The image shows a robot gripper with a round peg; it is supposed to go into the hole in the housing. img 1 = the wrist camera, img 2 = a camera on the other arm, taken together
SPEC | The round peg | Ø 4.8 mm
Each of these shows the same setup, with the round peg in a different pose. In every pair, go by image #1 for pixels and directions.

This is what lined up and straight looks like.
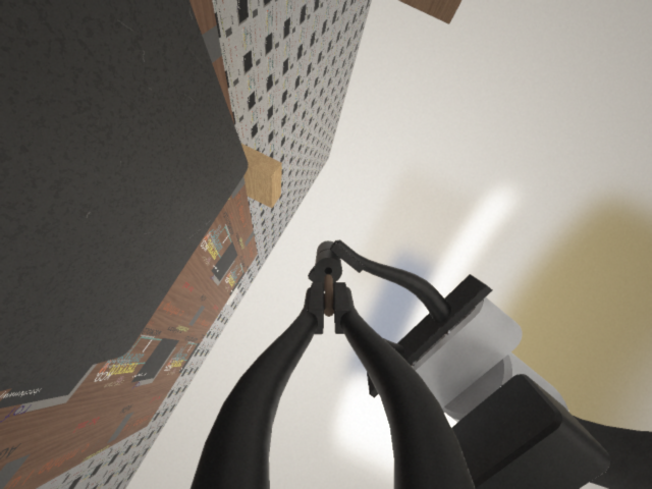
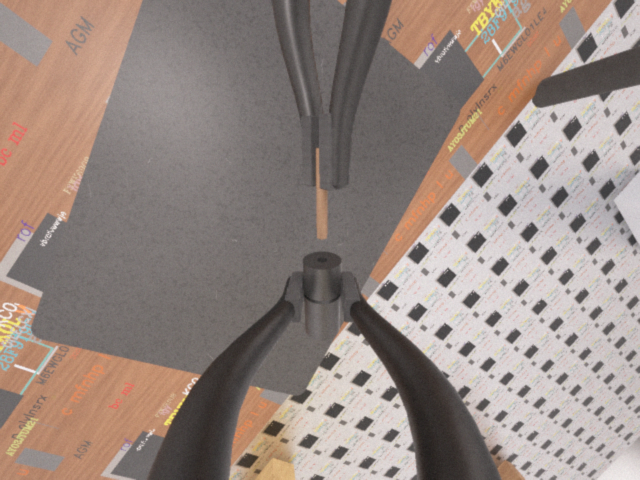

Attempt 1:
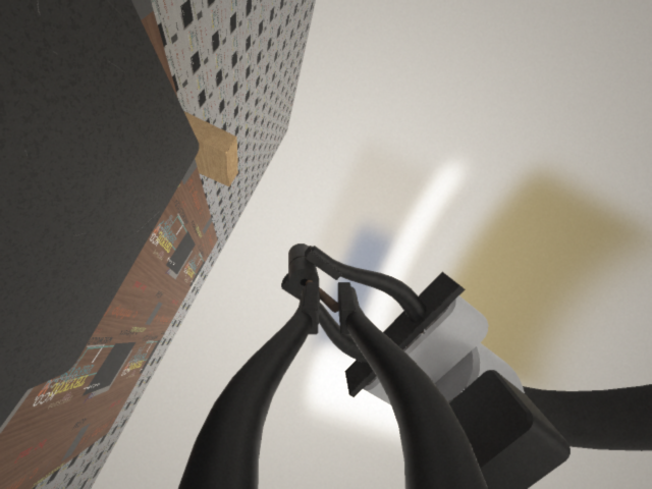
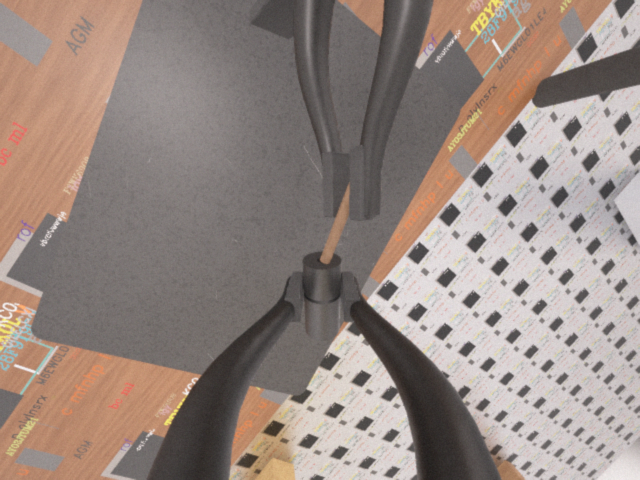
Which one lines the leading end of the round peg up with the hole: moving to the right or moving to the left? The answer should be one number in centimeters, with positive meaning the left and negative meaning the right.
0.28

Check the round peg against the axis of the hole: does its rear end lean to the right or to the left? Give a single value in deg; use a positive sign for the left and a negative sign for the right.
-15

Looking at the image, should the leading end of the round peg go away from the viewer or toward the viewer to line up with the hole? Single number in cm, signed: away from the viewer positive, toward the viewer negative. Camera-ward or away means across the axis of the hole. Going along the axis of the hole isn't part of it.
-0.09

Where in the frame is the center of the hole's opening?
(304, 282)

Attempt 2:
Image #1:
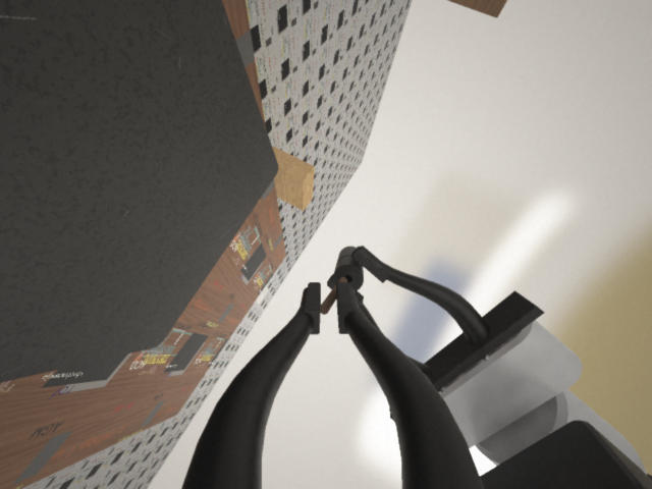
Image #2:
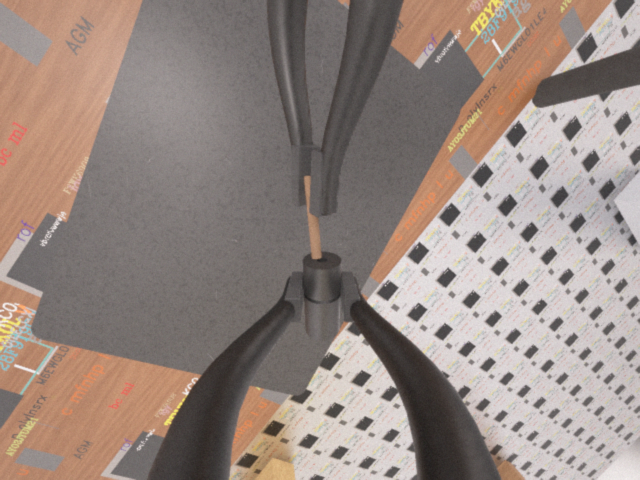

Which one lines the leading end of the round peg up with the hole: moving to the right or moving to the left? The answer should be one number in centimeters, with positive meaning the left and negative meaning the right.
-0.27

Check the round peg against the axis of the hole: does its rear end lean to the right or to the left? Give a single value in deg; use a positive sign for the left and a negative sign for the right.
10

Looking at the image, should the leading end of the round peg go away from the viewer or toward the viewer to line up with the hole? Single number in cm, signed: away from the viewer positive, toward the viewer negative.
-0.14

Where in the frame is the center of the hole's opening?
(348, 279)

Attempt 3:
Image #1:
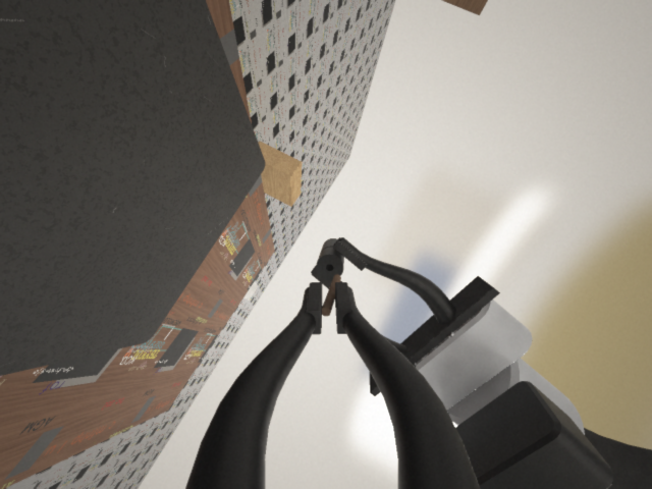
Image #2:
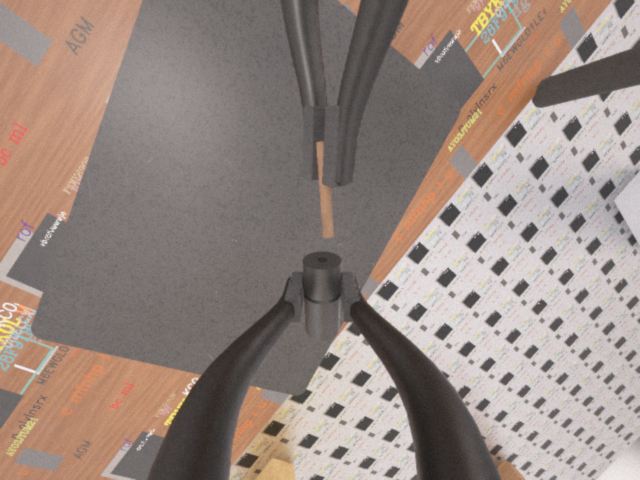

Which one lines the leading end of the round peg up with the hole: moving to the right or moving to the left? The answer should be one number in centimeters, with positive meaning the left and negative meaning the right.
0.58

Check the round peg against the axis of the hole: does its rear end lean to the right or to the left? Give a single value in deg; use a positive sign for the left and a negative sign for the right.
6

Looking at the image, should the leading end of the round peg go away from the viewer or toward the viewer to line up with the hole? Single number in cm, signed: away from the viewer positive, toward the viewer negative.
-0.03

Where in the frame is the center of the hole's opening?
(329, 267)

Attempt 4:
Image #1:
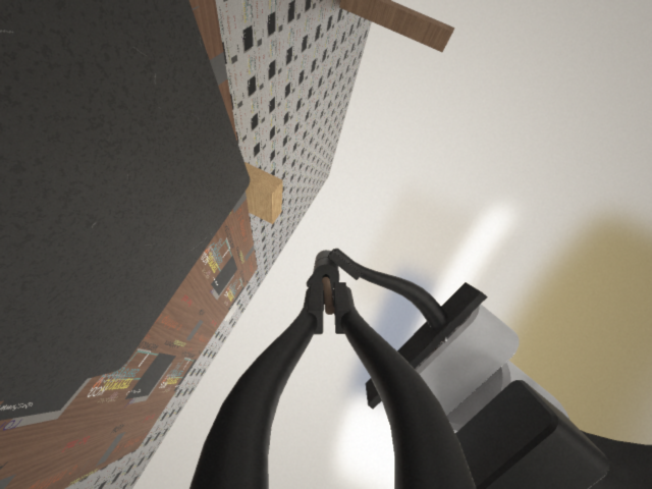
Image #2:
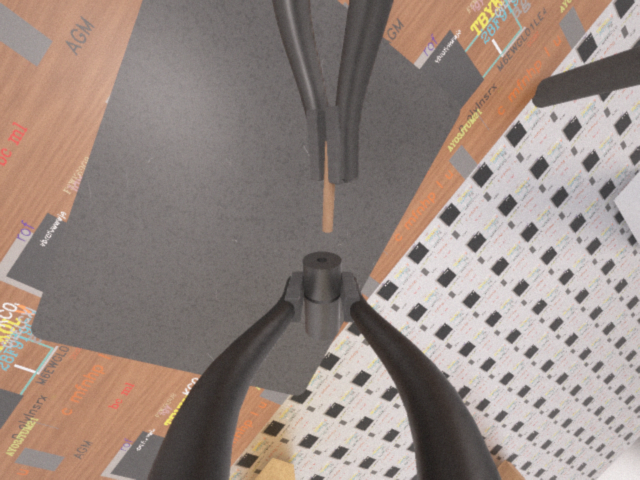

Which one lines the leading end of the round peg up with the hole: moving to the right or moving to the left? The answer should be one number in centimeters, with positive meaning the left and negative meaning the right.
-0.01

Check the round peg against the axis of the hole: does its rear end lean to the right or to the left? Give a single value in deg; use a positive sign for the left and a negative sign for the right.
-3

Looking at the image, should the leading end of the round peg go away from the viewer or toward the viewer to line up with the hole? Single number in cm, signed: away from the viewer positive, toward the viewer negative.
0.32

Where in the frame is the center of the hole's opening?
(326, 277)
